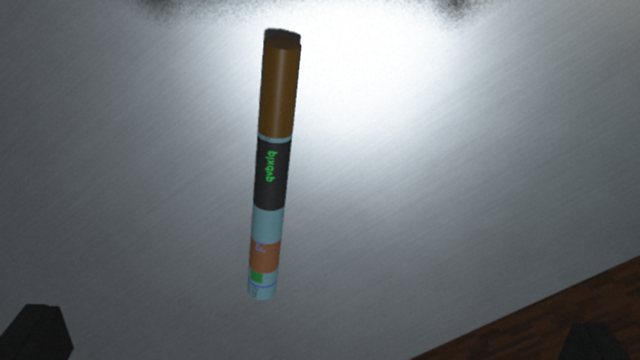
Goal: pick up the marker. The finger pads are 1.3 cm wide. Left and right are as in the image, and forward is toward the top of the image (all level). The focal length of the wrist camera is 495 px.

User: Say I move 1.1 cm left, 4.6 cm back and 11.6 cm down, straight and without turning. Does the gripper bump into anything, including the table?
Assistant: No

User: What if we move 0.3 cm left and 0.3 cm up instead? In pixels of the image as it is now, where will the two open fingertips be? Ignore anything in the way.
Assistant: [47, 337] and [553, 353]

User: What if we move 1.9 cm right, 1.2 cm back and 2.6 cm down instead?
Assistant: [195, 283] and [583, 295]

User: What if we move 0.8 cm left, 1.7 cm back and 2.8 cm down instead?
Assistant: [102, 288] and [478, 300]

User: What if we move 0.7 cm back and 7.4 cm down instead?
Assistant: [170, 171] and [471, 181]

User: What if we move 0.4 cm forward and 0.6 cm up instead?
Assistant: [48, 339] and [580, 356]

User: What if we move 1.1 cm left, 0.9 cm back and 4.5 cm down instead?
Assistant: [109, 227] and [458, 238]
